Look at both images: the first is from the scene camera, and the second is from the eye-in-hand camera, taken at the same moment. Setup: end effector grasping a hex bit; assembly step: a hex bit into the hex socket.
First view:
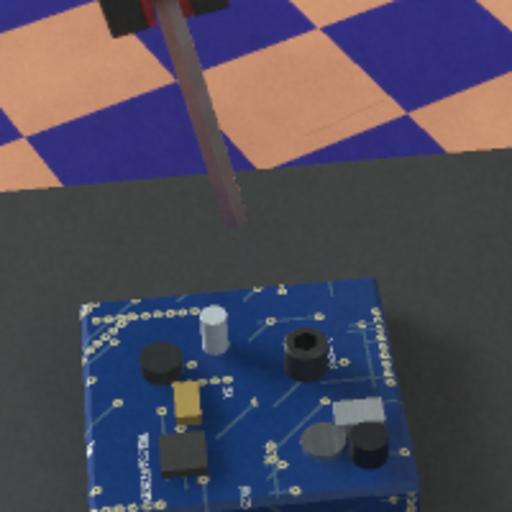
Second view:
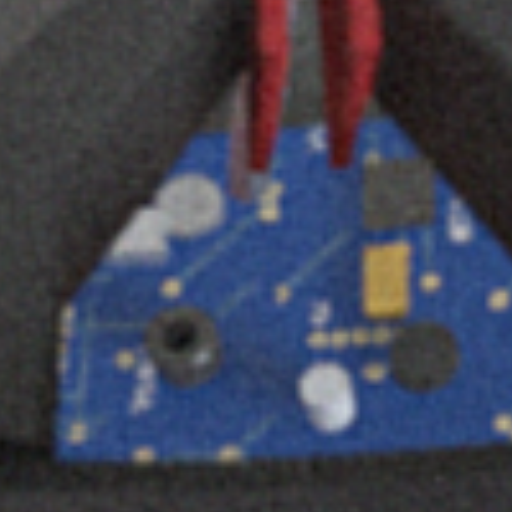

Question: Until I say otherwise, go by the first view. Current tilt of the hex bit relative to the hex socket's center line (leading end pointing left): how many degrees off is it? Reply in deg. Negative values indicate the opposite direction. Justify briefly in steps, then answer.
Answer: Leading end at (236, 220)
30 mm back along its center line: (180, 46)
If it were straight, that would be at (224, 39)
The difference has a component of 43.5 px left
At about 8.09 px/mm, that's 43.5 / 8.09 = 5.4 mm
Its top leans asin(5.4 / 30) = 10° that way, so its leading end points right
Final answer: -10

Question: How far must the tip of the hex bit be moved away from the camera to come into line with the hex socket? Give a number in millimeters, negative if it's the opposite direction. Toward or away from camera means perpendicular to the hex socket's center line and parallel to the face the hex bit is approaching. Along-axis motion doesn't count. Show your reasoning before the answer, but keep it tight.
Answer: The first view: leading end at (236, 220), hex socket at (305, 341)
The second view: leading end at (247, 185), hex socket at (178, 335)
Let g be the gap along the axis, d the offset away from the first view's camera, and s the offset to the right in the first view
s ≈ -9.0 mm
In the first view it looks 16.7 mm out along the axis: 0.7 g + 0.71 d + 0.02 s = 16.7
In the second view it looks 9.3 mm out along the axis: 0.41 g - 0.82 d + 0.4 s = 9.3
Solving: g = 26.6 mm, d = -2.4 mm
Final answer: 2.4

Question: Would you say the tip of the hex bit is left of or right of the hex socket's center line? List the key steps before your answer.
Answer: Leading end at (236, 220), hex socket at (305, 341)
Gap along the axis ≈ 26.5 mm
Pushed straight in, it lands at (245, 356)
Its miss has a component of 61.3 px left
Scale that way ≈ 6.78 px/mm
Offset = 61.3 / 6.78 = 9.0 mm
Final answer: Left

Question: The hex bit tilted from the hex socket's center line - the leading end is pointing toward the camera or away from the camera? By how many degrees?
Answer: Away, 1°

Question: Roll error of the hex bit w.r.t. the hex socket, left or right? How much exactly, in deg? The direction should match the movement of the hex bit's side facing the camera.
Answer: Unclear from this view: somewhere between 21° left and 13° right. I'd look again from closer, or from another side.
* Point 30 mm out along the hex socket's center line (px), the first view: (301, 186)
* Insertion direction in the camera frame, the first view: [0.00, 0.69, 0.73]
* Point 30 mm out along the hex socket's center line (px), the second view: (121, 191)
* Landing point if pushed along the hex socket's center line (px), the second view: (282, 313)

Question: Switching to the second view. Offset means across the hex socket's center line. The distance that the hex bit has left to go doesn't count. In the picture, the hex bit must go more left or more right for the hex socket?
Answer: More left
